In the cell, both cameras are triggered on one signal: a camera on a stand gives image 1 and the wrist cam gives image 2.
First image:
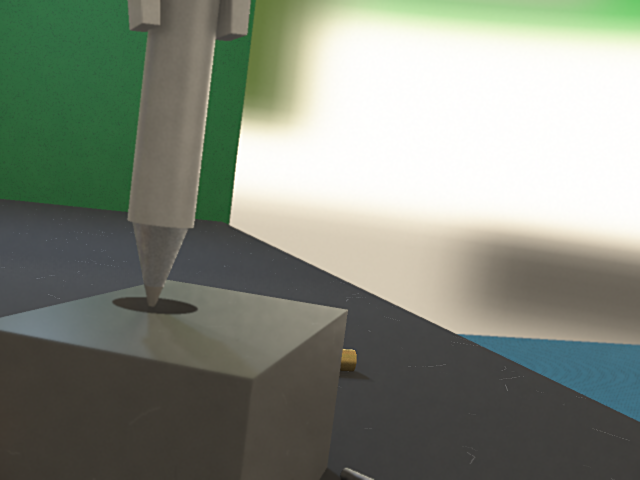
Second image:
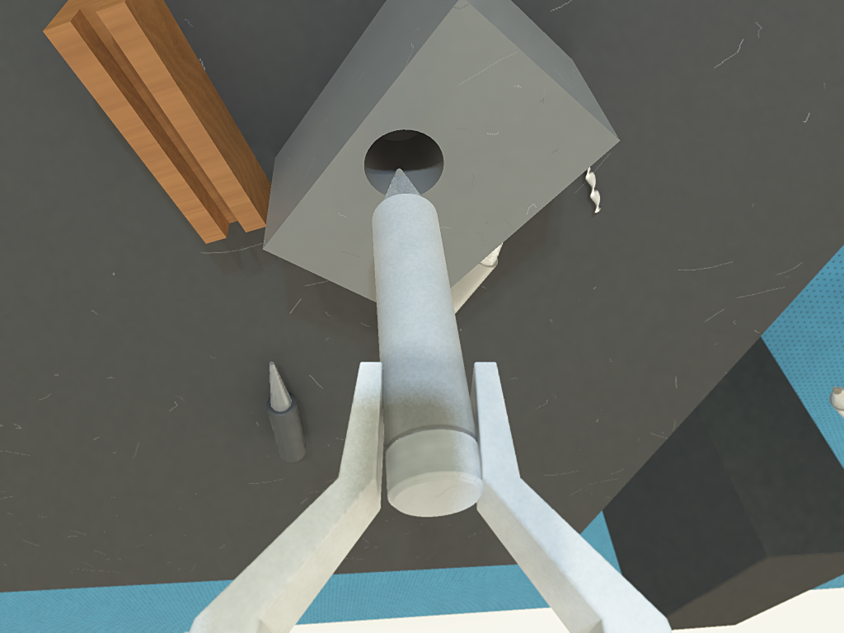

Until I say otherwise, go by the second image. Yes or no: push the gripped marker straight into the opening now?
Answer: Yes. It's lined up and straight, so push it straight in.
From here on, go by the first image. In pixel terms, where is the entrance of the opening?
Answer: (155, 305)
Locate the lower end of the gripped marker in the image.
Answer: (151, 305)
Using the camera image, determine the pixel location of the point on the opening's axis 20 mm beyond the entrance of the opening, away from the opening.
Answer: (163, 231)
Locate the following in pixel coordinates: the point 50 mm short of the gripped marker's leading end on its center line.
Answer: (172, 117)
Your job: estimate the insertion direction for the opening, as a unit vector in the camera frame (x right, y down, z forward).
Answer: [-0.13, 0.99, 0.08]
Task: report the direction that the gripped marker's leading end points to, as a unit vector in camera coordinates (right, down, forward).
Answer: [-0.13, 0.99, 0.08]
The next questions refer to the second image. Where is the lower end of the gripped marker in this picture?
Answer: (399, 171)
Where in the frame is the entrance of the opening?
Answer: (404, 165)
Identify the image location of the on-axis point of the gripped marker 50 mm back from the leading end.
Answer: (414, 298)
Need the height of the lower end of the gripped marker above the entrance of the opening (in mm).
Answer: 0 mm
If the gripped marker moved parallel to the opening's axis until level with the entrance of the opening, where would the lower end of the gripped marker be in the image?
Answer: (399, 170)
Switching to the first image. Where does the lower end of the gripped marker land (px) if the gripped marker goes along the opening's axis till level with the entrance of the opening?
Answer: (151, 306)
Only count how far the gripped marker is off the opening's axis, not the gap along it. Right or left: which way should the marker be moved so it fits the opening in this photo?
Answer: right
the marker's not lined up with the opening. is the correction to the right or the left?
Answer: to the right
